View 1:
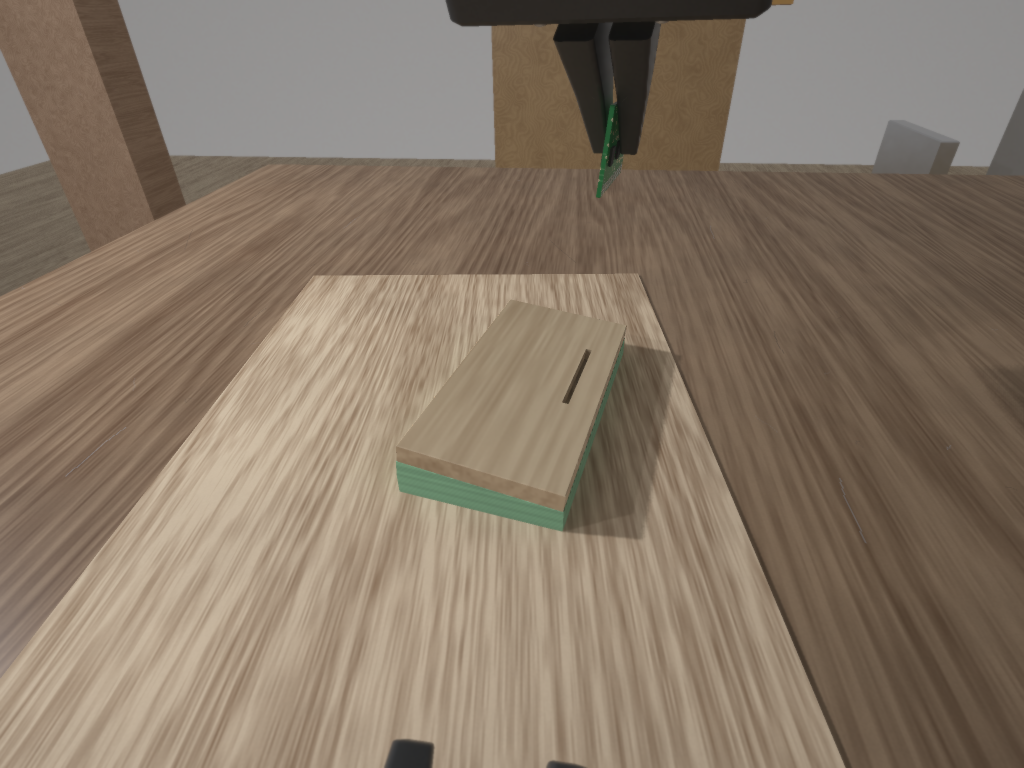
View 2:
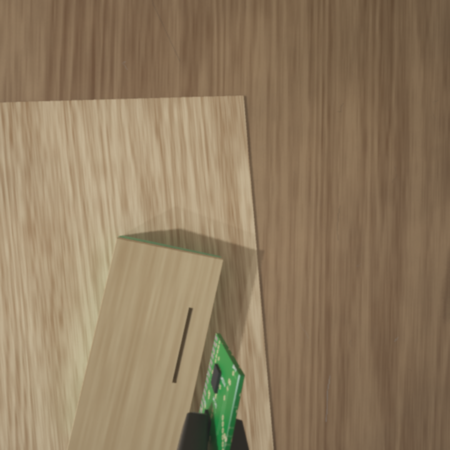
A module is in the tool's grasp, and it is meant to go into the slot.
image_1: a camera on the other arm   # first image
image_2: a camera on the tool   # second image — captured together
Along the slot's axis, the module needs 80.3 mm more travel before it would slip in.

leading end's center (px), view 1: [609, 184]
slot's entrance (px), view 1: [577, 374]
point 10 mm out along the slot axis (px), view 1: [581, 355]
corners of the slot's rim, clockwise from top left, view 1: [586, 348], [591, 350], [568, 404], [561, 402]
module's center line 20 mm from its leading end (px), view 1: [618, 129]
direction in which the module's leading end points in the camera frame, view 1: [-0.08, 0.83, 0.55]
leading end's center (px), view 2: [204, 399]
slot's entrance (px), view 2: [182, 345]
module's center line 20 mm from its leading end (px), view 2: [214, 440]
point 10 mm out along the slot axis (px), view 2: [184, 352]
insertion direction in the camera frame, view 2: [-0.22, -0.02, 0.97]
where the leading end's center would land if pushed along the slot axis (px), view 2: [184, 319]
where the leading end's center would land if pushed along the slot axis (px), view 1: [579, 356]

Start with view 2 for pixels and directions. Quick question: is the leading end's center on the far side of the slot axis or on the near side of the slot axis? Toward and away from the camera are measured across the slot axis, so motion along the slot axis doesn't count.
near side

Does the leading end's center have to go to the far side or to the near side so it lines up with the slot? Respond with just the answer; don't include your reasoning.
far side

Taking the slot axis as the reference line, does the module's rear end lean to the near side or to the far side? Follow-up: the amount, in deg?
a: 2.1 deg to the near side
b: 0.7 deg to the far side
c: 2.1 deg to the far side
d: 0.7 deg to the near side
a

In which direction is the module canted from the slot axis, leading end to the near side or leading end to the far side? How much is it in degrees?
far side, 2.1 deg

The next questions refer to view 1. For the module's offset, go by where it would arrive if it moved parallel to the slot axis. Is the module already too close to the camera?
No

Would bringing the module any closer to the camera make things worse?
No
